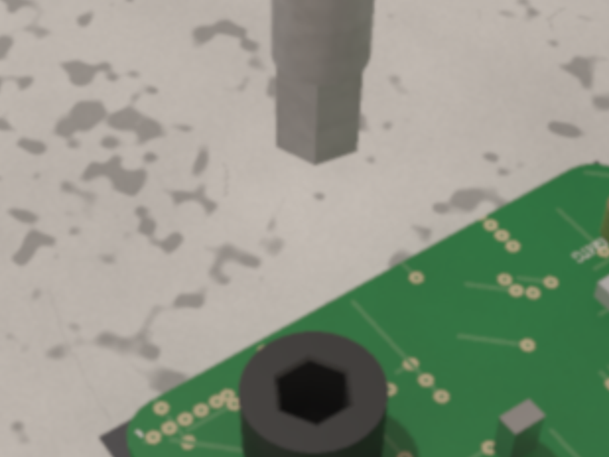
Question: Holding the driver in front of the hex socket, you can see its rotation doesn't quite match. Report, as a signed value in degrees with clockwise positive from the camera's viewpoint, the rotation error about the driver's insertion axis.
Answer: +10 degrees

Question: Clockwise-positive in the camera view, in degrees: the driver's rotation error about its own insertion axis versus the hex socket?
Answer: 10°

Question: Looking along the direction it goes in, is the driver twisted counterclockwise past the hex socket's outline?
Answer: No.
